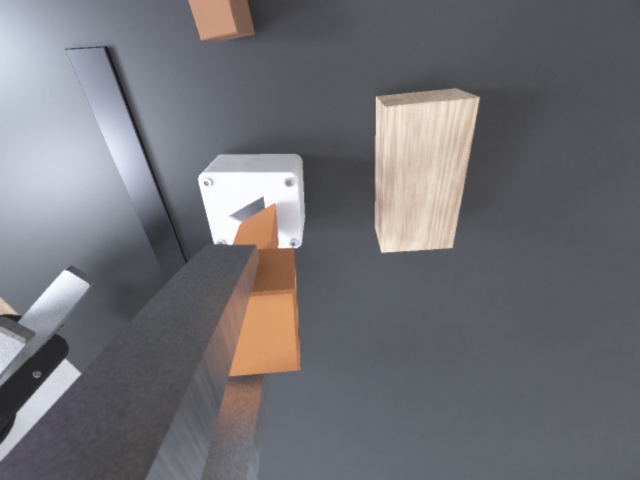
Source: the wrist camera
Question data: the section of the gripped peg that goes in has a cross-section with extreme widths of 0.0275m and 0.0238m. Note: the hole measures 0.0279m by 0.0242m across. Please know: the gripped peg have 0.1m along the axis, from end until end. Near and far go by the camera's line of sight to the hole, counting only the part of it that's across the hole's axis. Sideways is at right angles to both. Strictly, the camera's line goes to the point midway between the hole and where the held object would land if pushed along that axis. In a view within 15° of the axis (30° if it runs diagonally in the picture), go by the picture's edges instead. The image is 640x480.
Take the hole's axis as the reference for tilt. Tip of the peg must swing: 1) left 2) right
2
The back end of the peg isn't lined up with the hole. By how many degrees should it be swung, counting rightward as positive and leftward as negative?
-3°
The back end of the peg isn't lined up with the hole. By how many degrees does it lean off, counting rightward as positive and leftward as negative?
+3°
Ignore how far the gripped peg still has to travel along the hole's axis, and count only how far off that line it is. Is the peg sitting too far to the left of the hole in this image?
No
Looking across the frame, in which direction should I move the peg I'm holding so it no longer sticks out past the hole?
To the left.
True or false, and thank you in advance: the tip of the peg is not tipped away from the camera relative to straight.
False
